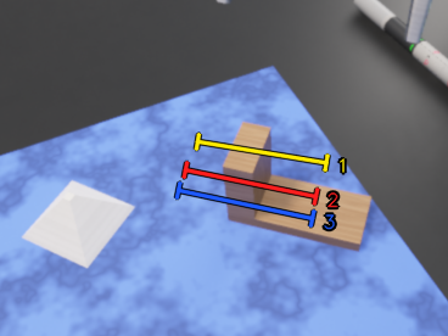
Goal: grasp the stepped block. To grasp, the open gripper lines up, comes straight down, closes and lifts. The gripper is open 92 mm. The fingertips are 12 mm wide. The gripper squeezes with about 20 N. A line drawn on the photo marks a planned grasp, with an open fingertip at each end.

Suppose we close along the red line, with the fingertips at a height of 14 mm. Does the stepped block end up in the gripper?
Yes
